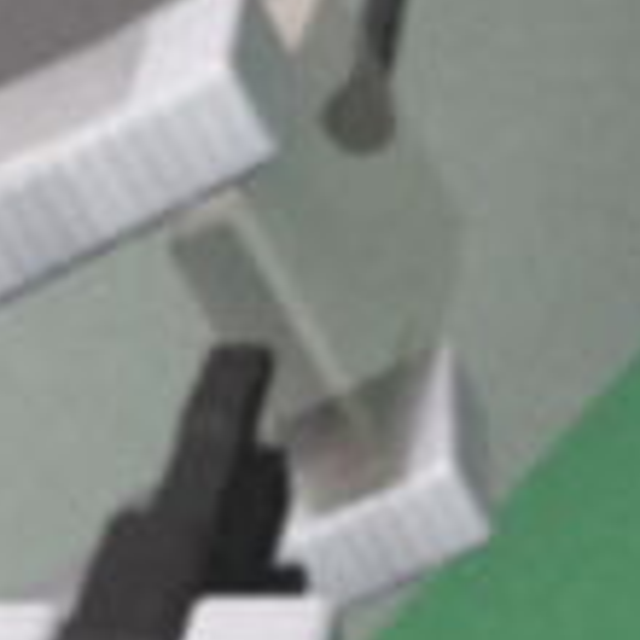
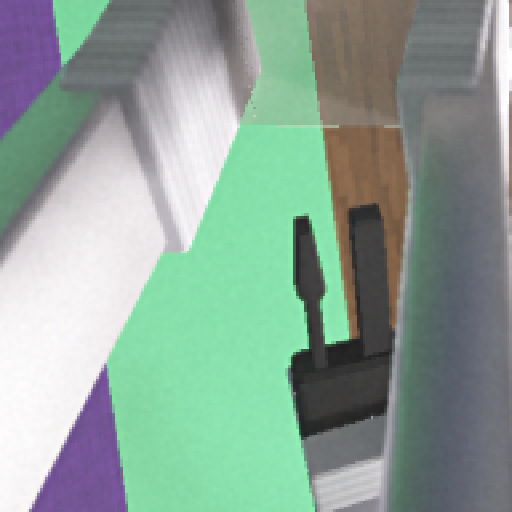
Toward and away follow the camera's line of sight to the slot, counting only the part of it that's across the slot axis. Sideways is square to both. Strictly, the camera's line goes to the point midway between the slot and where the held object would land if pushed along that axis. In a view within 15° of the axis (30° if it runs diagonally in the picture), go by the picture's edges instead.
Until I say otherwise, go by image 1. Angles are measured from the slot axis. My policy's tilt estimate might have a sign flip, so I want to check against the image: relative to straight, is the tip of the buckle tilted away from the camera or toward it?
The tip is tilted toward the camera.
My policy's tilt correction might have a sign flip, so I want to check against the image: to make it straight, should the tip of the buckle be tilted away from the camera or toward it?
The tip should be tilted away from the camera.
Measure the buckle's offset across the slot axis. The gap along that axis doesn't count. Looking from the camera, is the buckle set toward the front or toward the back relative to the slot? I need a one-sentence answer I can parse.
It is set toward the front.
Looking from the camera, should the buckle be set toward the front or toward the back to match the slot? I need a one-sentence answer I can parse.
It should be set toward the back.
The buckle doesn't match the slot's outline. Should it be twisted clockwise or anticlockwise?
anticlockwise
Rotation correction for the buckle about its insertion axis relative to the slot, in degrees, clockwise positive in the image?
-23
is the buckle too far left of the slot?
no
